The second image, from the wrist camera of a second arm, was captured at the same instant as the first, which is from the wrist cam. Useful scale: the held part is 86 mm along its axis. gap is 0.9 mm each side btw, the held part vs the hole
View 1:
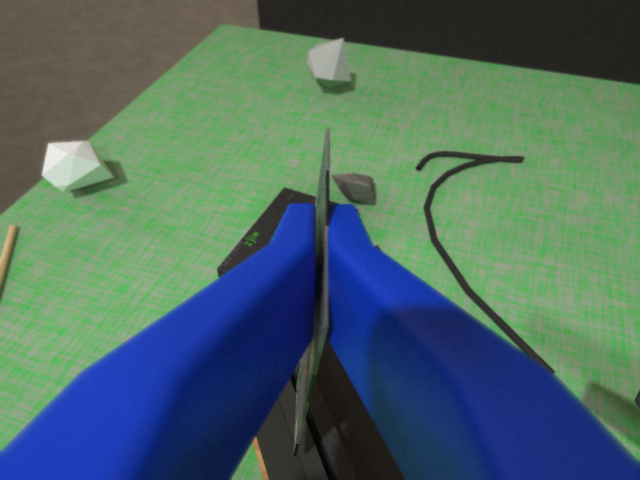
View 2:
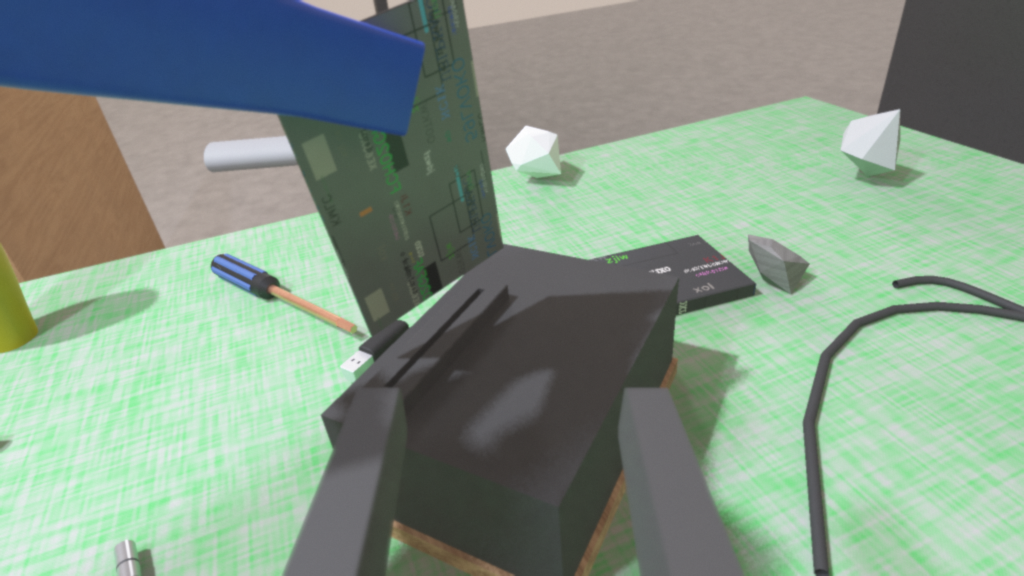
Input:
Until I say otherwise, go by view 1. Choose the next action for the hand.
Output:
Swing the held part's upper end 6° to the left and 9° further from the camera, pivoting on its bottom. Twist it 21° anticlockwise, as seen from its upper end. Move the held part 1.5 mm to the right and 4.9 mm nearer to the camera. Then push it straight in.

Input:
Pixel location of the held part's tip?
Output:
(298, 373)

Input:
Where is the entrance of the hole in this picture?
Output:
(305, 406)

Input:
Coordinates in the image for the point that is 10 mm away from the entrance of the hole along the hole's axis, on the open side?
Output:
(304, 392)

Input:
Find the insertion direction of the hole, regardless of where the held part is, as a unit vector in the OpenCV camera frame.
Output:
[0.00, 0.71, 0.70]

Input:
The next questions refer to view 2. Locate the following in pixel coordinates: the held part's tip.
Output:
(441, 289)

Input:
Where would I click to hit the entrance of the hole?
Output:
(439, 333)

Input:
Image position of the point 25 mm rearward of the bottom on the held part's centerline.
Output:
(424, 229)

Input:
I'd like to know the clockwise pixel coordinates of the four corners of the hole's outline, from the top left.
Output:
(478, 288), (484, 289), (391, 388), (383, 386)

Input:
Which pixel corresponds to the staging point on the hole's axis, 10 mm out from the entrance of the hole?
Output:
(434, 308)

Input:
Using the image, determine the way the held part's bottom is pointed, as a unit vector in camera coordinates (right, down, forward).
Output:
[0.11, 0.71, 0.70]

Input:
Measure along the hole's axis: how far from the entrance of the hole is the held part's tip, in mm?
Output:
14.2 mm

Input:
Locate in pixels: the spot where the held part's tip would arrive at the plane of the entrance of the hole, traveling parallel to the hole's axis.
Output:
(447, 324)

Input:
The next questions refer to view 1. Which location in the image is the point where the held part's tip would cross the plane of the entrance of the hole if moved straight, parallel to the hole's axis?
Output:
(300, 394)

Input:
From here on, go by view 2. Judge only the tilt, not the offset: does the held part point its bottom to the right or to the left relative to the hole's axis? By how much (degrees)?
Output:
4° right

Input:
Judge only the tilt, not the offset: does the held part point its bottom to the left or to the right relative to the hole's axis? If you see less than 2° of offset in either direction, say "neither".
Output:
right
